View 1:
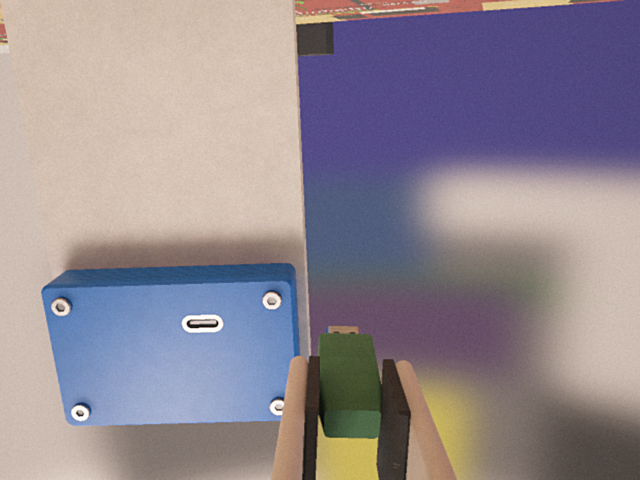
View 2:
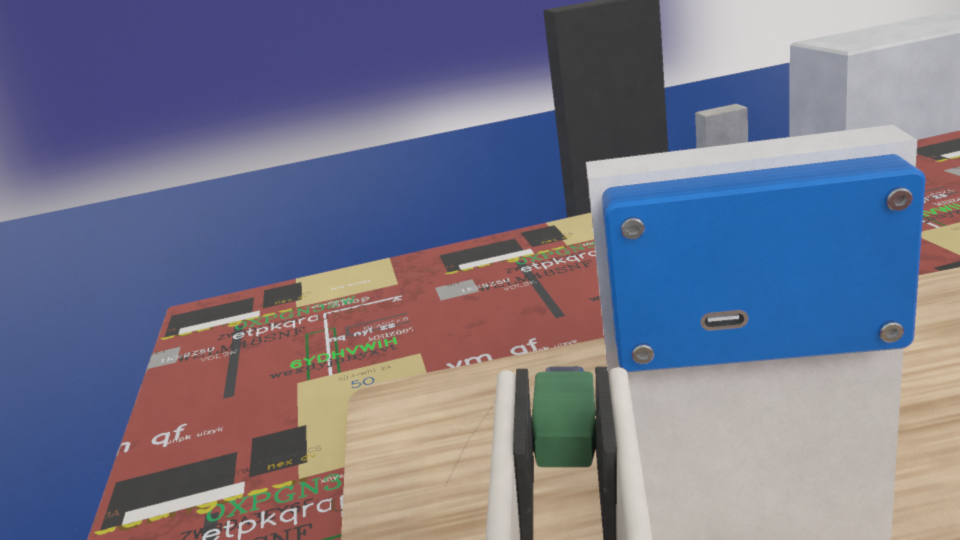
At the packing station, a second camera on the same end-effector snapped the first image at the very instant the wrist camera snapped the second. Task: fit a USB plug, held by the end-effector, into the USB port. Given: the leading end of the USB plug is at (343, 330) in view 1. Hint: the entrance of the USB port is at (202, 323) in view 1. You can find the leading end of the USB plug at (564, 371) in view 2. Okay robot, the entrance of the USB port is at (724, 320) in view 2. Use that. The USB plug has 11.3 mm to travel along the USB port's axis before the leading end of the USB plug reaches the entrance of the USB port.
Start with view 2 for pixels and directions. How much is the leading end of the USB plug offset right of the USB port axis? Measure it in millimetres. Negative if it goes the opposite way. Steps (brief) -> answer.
Tip at (564, 371), USB port at (724, 320)
Gap along the axis ≈ 11.3 mm
Pushed straight in, it lands at (563, 345)
Its miss has a component of 162.1 px left
Scale that way ≈ 4.54 px/mm
Offset = 162.1 / 4.54 = 35.7 mm
Final answer: -35.7
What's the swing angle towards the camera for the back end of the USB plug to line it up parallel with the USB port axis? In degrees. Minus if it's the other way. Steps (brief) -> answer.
Tip at (564, 371)
30 mm back along its center line: (563, 446)
If it were straight, that would be at (567, 458)
The difference has a component of 12.1 px closer to the camera
At about 4.64 px/mm, that's 12.1 / 4.64 = 2.6 mm
Its back end leans asin(2.6 / 30) = 5° that way, so its tip points farther from the camera
Final answer: -5
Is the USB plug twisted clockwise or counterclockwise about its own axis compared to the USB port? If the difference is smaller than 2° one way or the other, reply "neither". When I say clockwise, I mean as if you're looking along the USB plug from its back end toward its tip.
Clockwise
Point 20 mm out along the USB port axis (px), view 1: (182, 363)
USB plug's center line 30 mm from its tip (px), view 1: (351, 417)
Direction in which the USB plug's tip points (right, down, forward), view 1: [-0.01, -0.36, 0.93]
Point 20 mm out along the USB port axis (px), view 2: (744, 367)
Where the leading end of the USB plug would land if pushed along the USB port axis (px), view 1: (341, 310)
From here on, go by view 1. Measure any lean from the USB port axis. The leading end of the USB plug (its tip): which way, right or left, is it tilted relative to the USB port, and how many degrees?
Left, 2°
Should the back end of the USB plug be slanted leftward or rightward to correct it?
It should be slanted leftward.
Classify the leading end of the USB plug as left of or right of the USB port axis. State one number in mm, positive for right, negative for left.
+33.8
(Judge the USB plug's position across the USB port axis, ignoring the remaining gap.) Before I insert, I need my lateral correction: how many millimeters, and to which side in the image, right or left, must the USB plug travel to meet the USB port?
33.8 mm, left
